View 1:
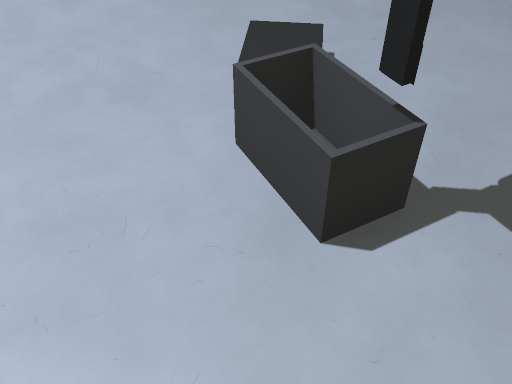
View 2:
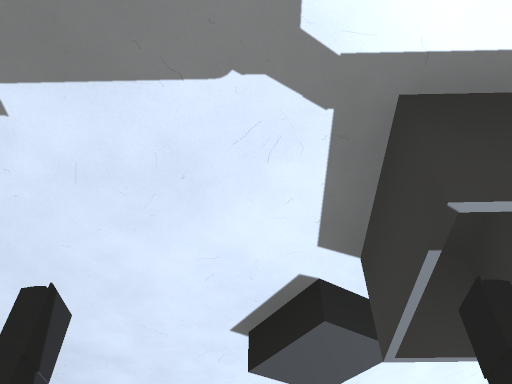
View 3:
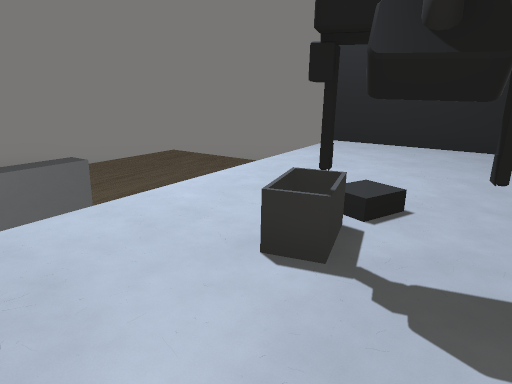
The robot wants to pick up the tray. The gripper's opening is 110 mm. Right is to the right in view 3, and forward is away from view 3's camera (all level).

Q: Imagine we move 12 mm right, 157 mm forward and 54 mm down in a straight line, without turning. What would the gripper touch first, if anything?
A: The tray
